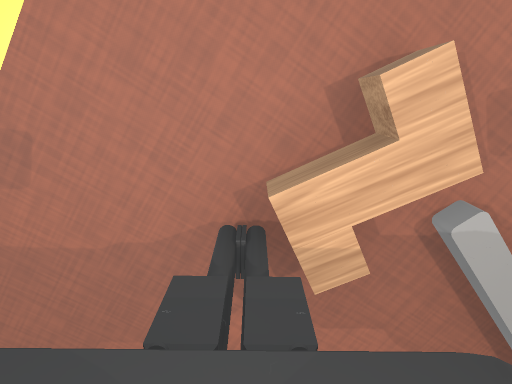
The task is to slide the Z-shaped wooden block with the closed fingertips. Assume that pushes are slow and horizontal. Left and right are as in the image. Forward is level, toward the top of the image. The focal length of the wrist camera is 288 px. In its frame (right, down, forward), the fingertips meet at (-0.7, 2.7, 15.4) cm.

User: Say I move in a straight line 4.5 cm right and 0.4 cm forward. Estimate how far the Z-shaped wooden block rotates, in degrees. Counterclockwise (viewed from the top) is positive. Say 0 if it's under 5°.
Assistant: 18

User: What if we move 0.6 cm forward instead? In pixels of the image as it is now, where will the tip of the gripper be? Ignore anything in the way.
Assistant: (241, 232)
